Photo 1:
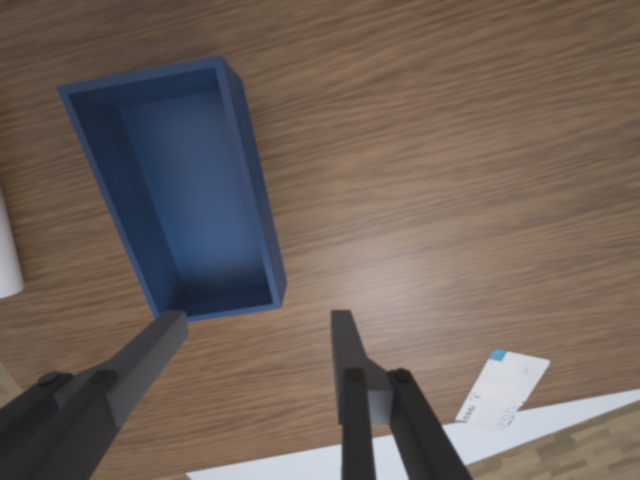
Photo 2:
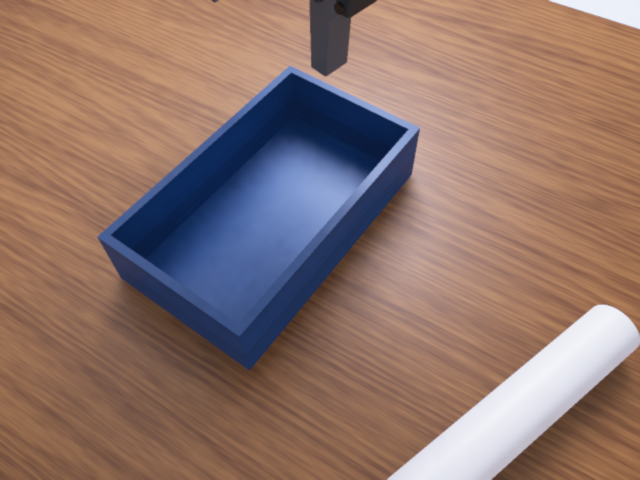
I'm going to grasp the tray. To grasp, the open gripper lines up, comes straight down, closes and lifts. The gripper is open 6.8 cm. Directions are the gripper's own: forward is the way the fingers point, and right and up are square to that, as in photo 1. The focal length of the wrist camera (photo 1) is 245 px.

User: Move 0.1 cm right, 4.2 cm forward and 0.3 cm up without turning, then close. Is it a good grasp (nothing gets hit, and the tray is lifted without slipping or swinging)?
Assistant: Yes

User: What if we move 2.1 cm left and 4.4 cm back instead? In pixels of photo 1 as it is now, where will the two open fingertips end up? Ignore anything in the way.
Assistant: (44, 413) and (269, 410)

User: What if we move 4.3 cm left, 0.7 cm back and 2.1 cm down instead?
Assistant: (93, 371) and (239, 370)

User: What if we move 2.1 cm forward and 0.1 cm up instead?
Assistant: (205, 299) and (328, 298)
